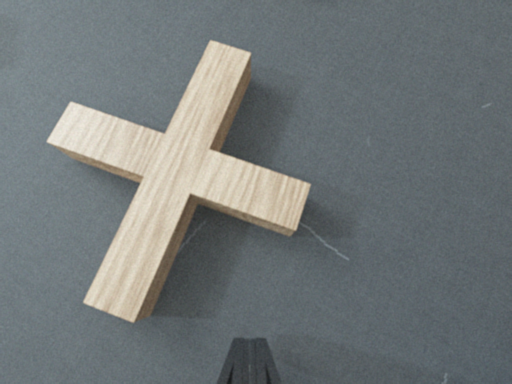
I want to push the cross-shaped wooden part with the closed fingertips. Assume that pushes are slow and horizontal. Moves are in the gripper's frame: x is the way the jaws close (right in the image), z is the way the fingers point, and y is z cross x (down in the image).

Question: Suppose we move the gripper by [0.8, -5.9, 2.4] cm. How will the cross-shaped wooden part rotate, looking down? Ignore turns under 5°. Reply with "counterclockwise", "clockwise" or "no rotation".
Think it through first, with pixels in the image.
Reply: The push goes from [249, 348] to [270, 177].
In the image, it goes mostly up.
The center of mass is at [182, 170].
The push's line passes right of the center of mass.
Pushing up, right of the center of mass, turns it counterclockwise.
Answer: counterclockwise
